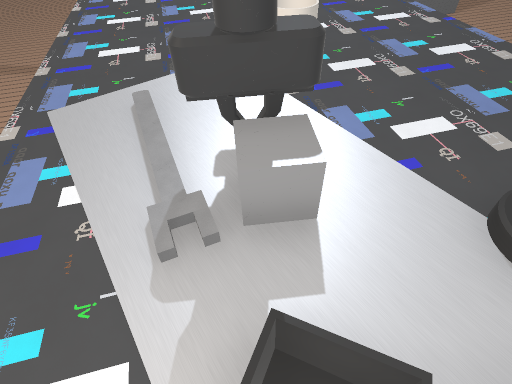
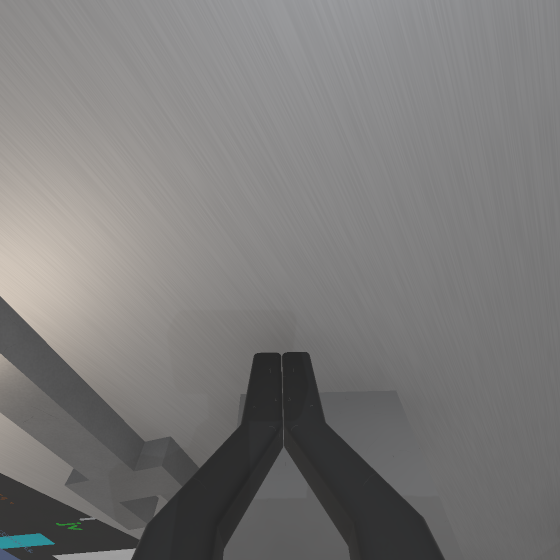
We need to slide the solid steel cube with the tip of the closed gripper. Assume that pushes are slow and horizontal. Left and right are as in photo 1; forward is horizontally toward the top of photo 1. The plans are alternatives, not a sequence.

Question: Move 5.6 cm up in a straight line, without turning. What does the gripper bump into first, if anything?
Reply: Nothing

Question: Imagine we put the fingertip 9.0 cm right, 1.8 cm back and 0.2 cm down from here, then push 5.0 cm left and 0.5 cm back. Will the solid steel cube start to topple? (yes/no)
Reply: no
